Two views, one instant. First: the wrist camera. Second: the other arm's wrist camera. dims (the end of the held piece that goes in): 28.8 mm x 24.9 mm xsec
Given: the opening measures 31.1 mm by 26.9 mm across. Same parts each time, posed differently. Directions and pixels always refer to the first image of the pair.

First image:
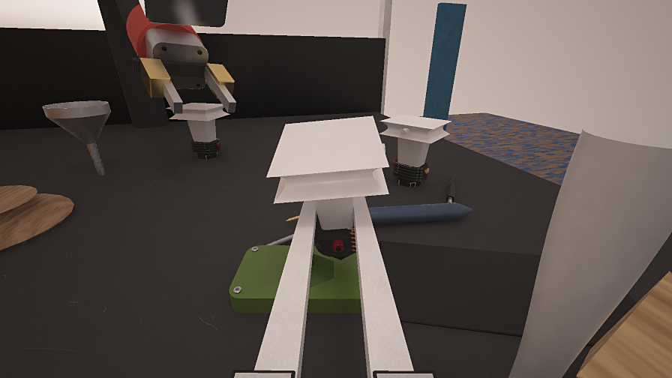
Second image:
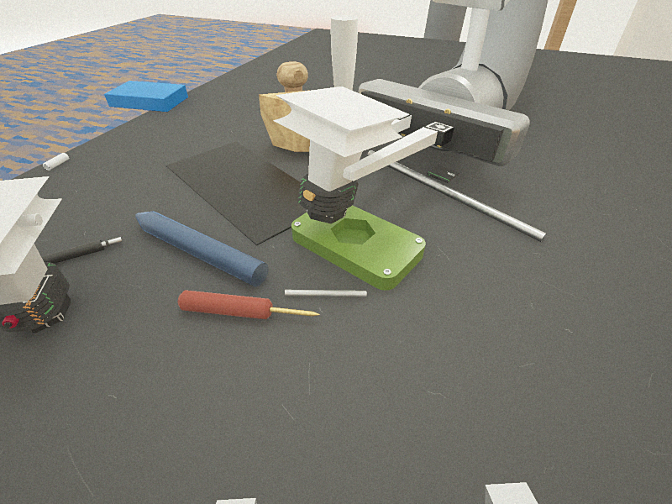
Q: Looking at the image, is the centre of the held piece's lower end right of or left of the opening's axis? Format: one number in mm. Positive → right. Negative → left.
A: +17.8
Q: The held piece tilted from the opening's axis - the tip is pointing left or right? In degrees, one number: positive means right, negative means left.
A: +6
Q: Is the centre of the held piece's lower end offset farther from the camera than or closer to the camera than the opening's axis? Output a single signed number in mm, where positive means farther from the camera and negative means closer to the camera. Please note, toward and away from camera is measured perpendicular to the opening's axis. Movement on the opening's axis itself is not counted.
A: +8.8
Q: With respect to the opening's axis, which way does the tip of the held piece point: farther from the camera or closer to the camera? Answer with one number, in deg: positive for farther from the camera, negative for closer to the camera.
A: +10
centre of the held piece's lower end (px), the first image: (340, 243)

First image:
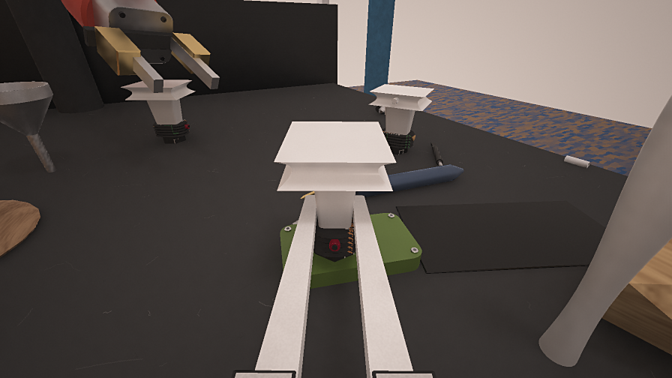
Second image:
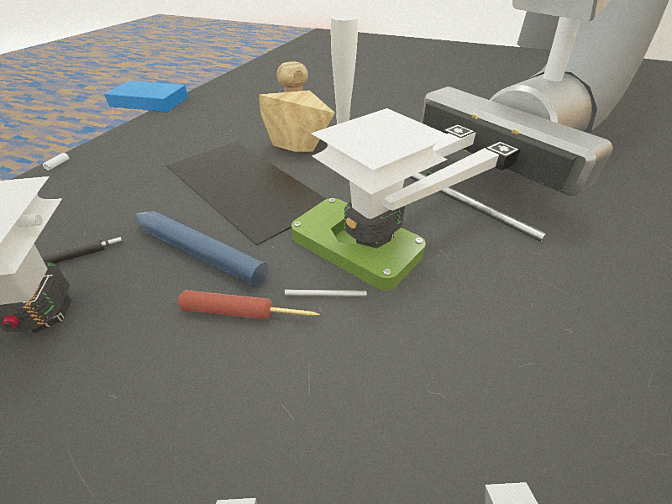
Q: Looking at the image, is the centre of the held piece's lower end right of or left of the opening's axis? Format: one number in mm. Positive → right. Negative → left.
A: -11.8
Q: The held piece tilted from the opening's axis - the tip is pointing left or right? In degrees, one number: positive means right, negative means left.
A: 0
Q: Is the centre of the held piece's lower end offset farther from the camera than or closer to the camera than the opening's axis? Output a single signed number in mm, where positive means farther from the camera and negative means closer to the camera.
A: -7.5
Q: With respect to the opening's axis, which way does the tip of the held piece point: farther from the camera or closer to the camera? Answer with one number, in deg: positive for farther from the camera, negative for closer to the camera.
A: 0
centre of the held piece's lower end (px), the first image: (334, 246)

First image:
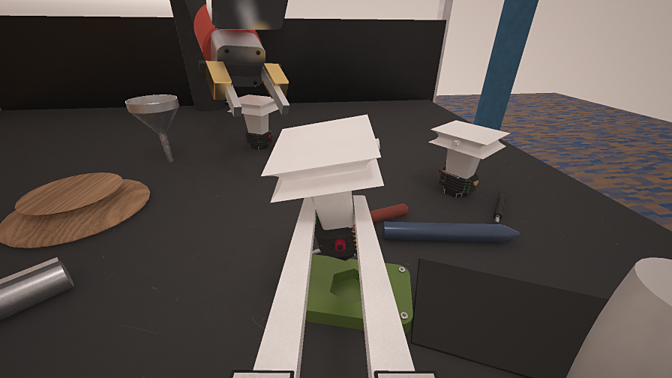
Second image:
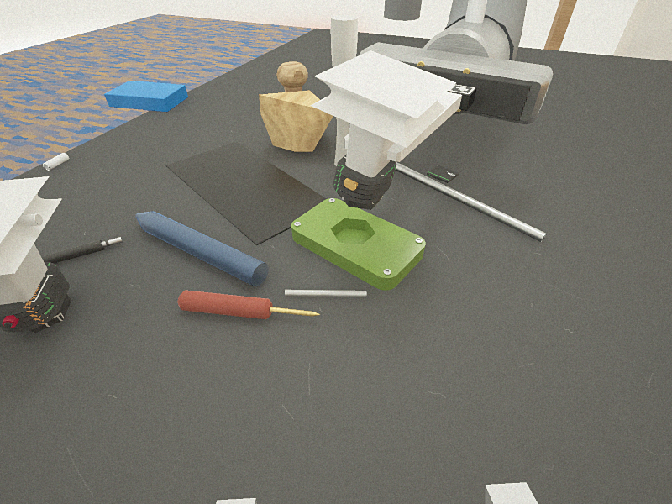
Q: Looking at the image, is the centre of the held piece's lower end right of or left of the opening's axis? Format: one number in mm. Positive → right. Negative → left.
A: -5.4
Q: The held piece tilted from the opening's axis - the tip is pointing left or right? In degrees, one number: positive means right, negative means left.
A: +10
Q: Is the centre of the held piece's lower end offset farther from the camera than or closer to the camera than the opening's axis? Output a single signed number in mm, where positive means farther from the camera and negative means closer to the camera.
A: +3.4
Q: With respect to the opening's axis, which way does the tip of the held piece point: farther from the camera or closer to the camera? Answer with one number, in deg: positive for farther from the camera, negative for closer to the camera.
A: +2
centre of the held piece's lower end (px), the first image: (344, 244)

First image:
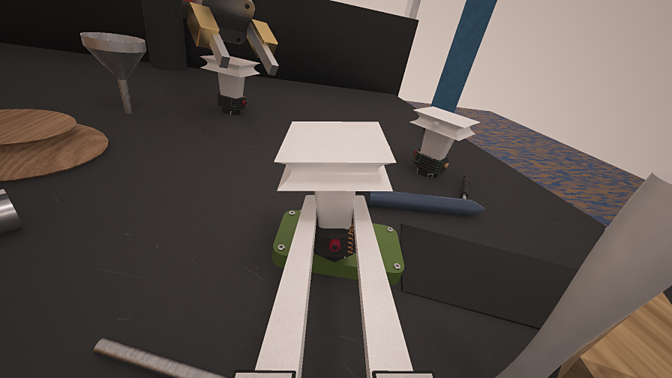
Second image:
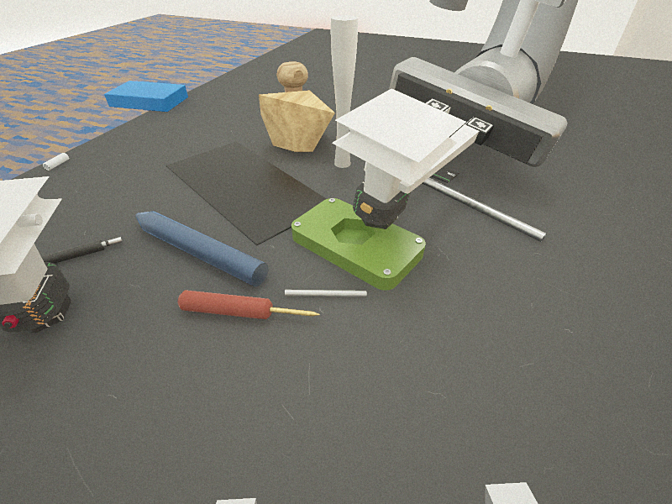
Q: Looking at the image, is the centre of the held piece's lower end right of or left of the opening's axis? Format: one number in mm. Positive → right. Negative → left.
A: -5.7
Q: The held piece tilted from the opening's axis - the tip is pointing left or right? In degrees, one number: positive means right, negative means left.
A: +9
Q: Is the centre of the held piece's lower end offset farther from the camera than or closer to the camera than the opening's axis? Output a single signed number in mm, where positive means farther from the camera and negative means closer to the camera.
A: -17.2
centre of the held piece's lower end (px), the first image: (334, 246)
